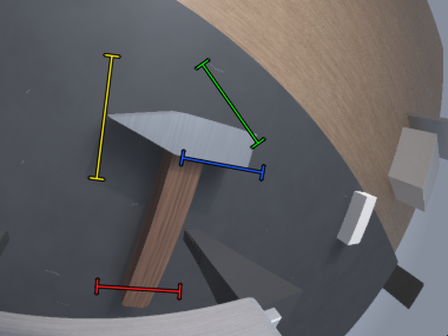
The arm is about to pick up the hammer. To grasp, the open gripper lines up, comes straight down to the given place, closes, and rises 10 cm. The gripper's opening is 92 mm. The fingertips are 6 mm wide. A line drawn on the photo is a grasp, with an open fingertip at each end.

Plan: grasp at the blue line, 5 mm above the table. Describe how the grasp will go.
A finger hits the hammer on the way in.
